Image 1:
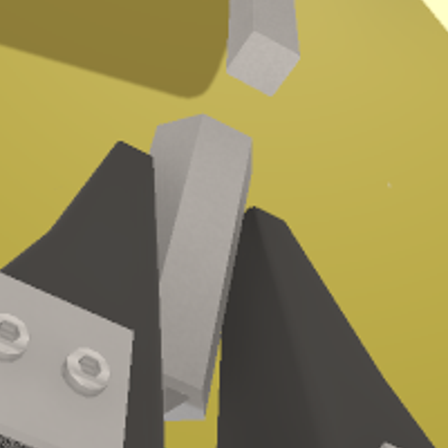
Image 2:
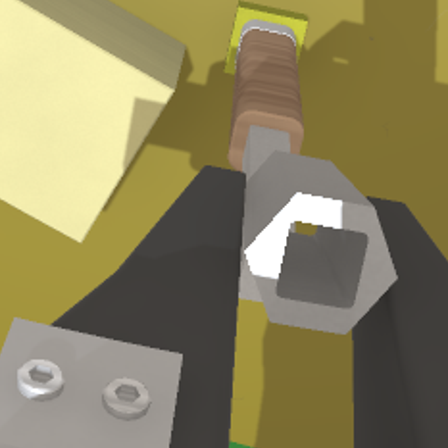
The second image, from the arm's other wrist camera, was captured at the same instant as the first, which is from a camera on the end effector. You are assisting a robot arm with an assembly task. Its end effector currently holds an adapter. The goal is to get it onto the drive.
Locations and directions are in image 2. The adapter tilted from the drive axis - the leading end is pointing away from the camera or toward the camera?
away
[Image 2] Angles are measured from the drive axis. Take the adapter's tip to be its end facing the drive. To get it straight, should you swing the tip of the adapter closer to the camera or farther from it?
closer
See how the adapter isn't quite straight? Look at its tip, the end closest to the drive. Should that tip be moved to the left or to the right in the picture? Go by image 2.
Right
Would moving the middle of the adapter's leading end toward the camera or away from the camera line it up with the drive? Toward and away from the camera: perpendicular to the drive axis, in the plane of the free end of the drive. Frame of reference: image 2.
away
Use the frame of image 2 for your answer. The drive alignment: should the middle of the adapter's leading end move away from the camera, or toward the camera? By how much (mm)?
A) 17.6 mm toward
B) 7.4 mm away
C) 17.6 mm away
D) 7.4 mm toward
C
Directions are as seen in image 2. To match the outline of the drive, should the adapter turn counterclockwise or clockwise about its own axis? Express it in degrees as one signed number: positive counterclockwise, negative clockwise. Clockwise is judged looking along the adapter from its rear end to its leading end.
0
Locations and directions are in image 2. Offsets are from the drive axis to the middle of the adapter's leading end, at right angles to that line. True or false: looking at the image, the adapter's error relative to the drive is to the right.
True
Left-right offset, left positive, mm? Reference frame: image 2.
-4.9 mm
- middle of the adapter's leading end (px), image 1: (205, 147)
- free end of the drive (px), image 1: (262, 64)
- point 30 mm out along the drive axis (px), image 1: (265, 171)
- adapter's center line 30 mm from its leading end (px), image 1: (167, 303)
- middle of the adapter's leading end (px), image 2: (292, 203)
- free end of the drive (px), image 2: (266, 281)
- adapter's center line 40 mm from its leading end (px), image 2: (318, 258)
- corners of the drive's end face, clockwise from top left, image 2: (246, 254), (298, 264), (286, 306), (235, 297)
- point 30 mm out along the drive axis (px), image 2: (268, 387)
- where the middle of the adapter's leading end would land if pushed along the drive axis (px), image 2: (292, 195)
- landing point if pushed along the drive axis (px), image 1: (206, 138)
